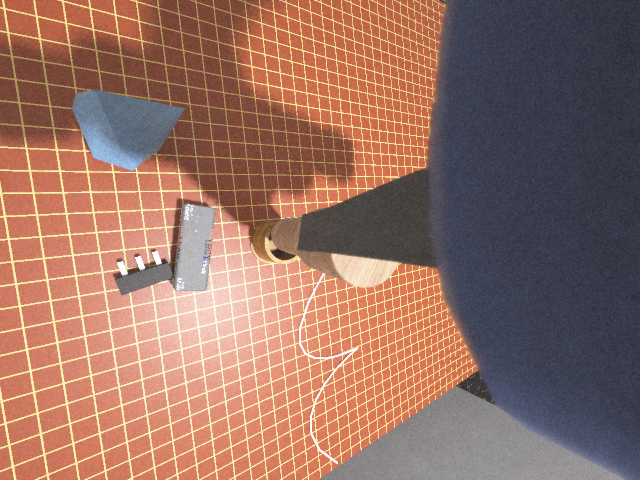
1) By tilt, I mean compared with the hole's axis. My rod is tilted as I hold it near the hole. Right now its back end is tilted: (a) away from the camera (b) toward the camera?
b
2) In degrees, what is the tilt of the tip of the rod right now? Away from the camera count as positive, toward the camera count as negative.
+8°
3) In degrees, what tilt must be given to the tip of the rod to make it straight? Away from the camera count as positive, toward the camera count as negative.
-8°
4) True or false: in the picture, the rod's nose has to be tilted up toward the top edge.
False
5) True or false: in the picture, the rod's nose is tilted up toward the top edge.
True
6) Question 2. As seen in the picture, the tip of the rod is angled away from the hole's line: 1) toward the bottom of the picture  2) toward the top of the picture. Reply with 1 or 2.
2
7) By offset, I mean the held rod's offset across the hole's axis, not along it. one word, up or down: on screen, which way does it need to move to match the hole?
down
